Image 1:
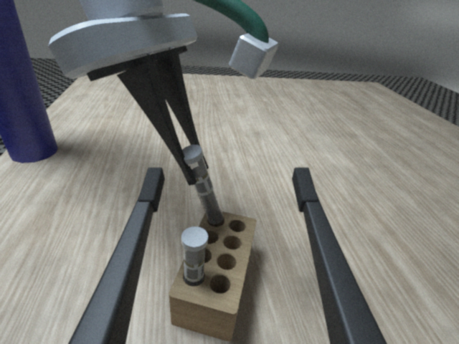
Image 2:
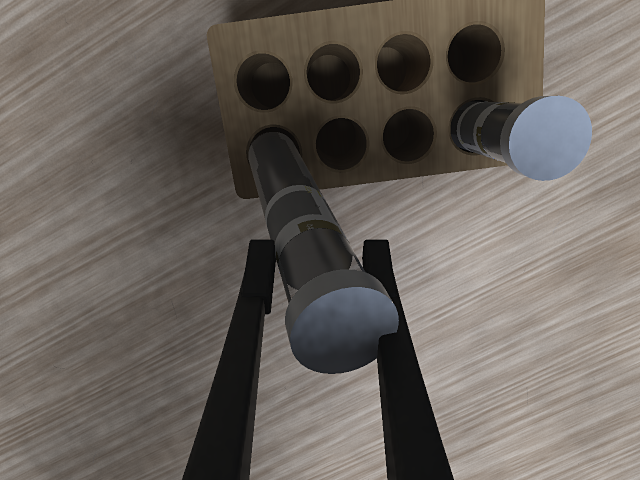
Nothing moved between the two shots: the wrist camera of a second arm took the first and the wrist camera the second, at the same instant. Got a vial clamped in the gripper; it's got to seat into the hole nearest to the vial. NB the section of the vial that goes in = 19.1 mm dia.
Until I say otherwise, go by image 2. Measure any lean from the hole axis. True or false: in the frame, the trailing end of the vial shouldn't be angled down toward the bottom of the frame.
True

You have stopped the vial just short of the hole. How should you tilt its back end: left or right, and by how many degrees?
Left, 12°

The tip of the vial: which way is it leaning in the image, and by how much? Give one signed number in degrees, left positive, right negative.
12°
